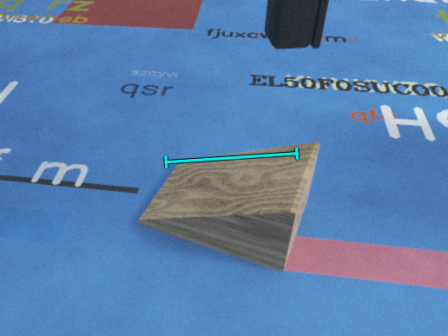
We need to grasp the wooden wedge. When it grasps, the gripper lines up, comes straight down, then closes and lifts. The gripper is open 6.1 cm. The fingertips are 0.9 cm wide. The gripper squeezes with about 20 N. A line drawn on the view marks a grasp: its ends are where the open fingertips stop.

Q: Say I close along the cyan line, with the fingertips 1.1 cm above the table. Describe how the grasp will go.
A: It slips out of the fingers as they lift.
